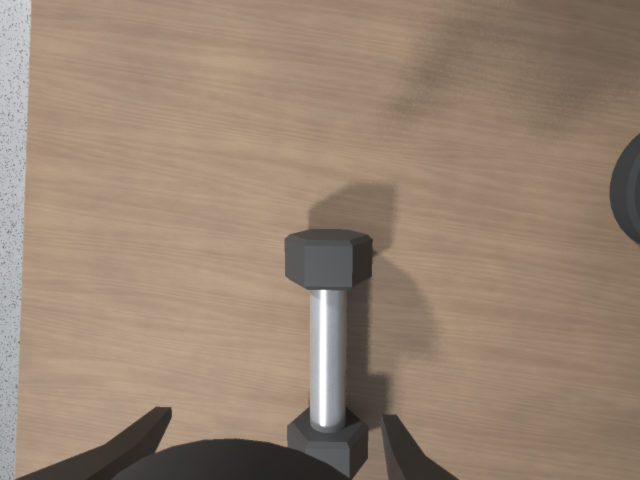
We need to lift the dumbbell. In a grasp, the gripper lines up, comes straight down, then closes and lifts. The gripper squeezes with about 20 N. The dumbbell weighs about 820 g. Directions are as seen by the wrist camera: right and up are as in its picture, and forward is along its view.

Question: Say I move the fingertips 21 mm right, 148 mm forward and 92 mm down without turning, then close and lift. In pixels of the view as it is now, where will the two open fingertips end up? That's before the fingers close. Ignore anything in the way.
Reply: [272, 460] and [381, 464]

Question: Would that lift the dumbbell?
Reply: No.

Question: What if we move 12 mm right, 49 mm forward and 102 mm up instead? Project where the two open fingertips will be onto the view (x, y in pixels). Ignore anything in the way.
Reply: [232, 157] and [392, 160]

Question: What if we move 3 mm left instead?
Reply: [164, 411] and [373, 418]

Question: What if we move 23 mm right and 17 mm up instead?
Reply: [235, 366] and [444, 372]
